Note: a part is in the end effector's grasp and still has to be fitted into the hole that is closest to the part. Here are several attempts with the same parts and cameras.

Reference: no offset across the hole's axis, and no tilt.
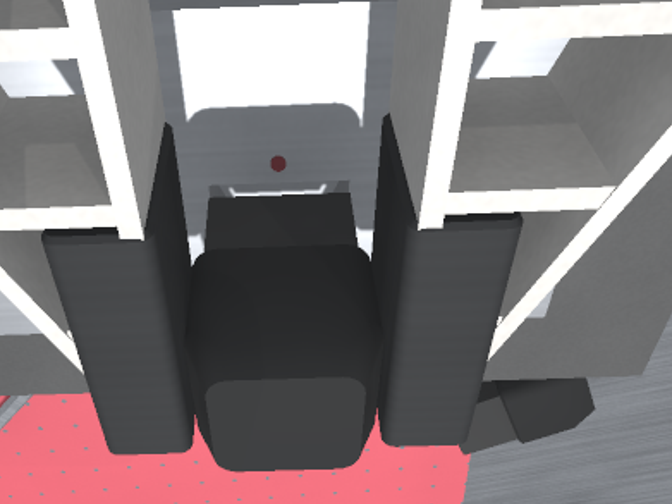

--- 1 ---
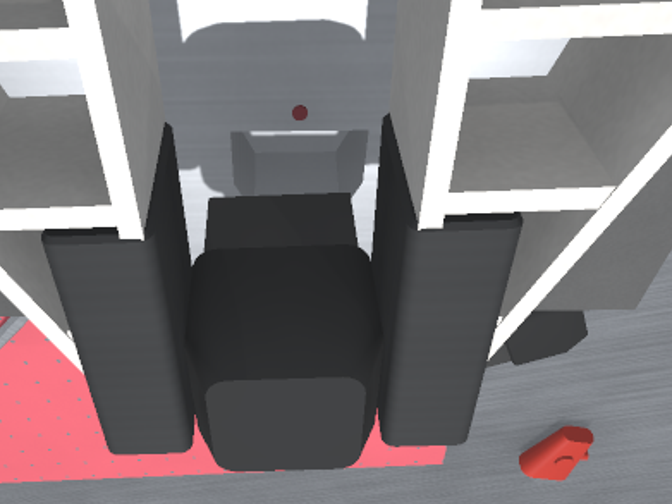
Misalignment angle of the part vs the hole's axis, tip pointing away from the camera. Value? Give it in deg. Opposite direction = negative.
9

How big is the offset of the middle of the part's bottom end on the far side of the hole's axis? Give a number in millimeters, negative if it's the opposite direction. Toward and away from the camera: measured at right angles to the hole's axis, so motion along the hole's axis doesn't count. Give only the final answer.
2.1

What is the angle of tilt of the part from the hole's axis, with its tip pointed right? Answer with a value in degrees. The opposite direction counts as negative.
-1

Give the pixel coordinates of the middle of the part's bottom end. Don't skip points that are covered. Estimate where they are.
x=280, y=239

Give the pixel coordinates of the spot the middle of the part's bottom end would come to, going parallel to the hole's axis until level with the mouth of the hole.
x=279, y=187
